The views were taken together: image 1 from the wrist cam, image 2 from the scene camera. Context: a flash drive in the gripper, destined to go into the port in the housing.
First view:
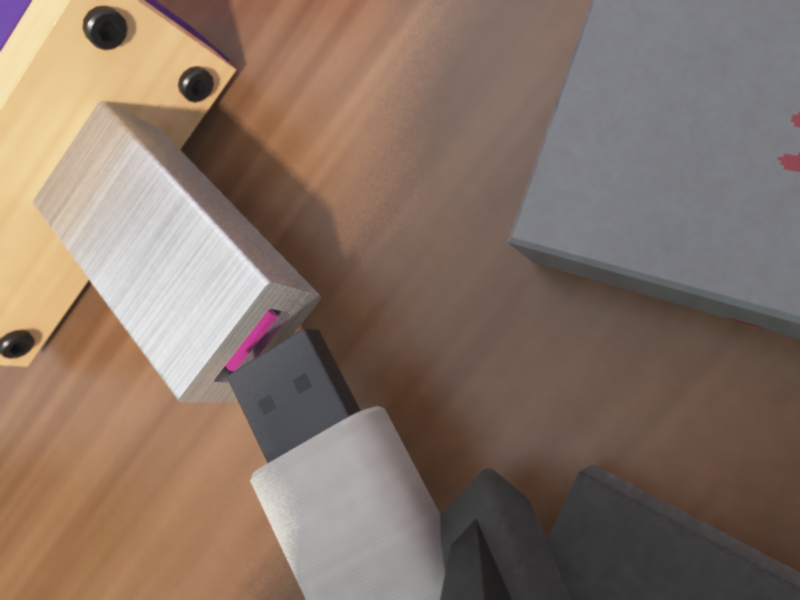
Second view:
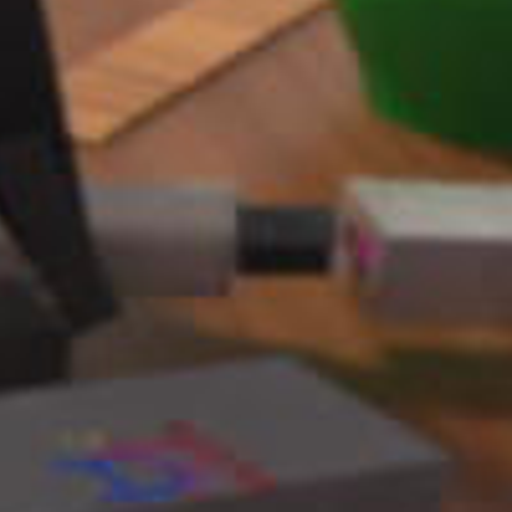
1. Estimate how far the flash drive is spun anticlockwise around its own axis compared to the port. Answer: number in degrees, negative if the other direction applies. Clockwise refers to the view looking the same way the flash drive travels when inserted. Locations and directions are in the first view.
-4
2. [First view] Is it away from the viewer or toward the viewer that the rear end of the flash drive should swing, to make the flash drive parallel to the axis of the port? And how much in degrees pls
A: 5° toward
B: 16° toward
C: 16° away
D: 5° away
B
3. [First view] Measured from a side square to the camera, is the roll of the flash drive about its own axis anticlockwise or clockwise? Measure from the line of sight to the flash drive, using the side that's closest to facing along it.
Anticlockwise
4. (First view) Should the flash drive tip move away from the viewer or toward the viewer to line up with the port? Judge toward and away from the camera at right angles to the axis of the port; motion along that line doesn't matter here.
Away
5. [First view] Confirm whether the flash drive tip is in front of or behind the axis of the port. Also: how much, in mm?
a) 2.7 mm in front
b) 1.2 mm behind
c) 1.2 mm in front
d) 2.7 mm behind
a
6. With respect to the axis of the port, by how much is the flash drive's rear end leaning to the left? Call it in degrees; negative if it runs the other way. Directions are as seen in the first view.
14
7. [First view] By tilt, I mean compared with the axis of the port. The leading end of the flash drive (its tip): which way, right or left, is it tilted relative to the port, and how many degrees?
Right, 14°
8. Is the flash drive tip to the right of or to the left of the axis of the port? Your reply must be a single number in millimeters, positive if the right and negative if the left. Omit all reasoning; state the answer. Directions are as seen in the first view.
1.5
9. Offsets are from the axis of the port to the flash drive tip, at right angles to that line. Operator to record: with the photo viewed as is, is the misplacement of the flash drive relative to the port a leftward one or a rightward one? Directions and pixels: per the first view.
Rightward
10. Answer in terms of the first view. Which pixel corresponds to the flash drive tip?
(272, 351)
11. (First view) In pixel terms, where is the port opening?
(252, 347)
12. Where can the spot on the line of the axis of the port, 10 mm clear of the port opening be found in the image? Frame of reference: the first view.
(298, 400)
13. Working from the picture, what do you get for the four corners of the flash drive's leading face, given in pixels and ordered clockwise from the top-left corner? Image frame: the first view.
(224, 376), (303, 327), (319, 328), (244, 374)
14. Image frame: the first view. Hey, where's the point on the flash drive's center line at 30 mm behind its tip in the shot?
(386, 581)
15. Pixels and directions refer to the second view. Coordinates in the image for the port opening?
(357, 249)
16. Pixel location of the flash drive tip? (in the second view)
(333, 240)
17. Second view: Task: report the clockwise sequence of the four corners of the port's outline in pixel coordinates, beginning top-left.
(347, 213), (372, 248), (367, 285), (342, 250)
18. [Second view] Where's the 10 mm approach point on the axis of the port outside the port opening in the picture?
(279, 246)
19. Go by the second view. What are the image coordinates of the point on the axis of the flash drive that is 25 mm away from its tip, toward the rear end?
(131, 237)
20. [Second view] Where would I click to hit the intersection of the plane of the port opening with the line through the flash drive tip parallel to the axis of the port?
(364, 242)
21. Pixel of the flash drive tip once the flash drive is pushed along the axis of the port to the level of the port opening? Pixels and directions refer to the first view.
(254, 331)
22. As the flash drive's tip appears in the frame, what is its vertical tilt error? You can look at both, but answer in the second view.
Tip tilted up
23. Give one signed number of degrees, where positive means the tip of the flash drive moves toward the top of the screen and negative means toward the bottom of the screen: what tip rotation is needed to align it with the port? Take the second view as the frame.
-2
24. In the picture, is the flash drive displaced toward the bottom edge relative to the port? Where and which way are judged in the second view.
No
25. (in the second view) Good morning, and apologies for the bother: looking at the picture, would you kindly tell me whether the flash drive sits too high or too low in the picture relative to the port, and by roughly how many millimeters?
Too high, by 0.9 mm
